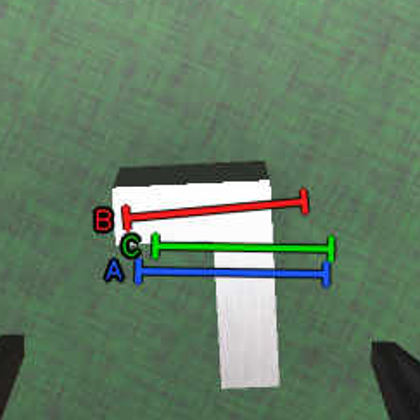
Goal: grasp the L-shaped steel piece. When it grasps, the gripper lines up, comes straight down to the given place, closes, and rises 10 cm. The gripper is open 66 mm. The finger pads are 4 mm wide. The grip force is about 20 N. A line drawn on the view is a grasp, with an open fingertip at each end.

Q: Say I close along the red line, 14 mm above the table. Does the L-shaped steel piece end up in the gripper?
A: No
